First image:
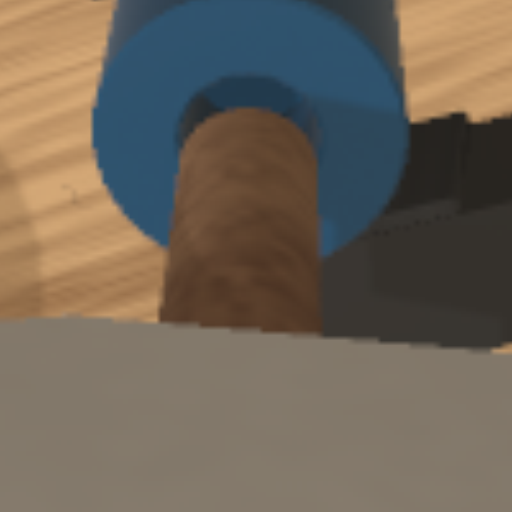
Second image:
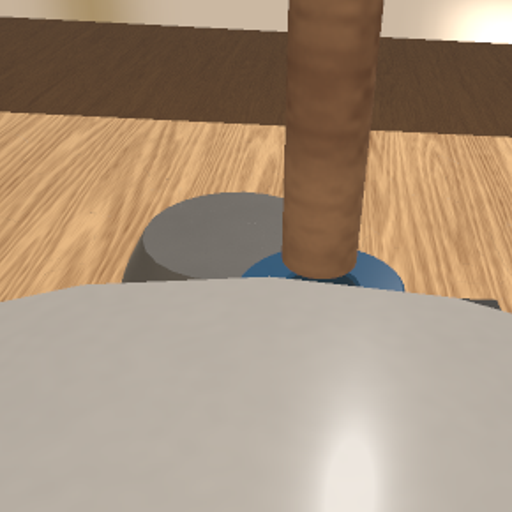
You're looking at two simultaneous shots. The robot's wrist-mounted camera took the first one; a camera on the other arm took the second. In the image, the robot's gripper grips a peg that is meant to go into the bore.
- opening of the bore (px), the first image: [250, 140]
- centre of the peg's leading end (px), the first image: [248, 171]
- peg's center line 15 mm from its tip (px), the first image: [242, 269]
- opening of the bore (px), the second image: [319, 287]
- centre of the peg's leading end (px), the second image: [319, 257]
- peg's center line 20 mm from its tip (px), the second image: [328, 112]
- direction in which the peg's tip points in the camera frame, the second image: [-0.08, 0.82, 0.56]
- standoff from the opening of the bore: 4.8 mm
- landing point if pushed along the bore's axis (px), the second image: [320, 287]
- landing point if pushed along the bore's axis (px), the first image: [249, 140]
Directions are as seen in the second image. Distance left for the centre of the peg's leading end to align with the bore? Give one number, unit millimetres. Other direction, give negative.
0.1
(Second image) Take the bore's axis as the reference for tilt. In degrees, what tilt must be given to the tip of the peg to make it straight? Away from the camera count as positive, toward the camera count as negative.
-2°
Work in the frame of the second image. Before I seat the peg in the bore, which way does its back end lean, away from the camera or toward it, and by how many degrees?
Toward the camera, by 2 degrees.
